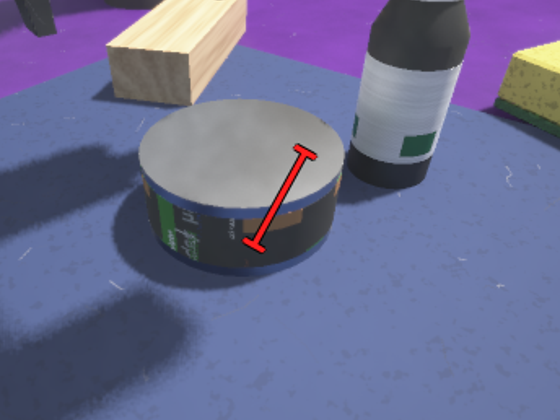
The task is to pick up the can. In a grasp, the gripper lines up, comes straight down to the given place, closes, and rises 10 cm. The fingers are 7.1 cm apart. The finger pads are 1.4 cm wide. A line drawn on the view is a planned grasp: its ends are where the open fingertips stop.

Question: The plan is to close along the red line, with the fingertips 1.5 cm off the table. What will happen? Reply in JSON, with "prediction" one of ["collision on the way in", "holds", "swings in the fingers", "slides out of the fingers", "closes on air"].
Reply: {"prediction": "collision on the way in"}
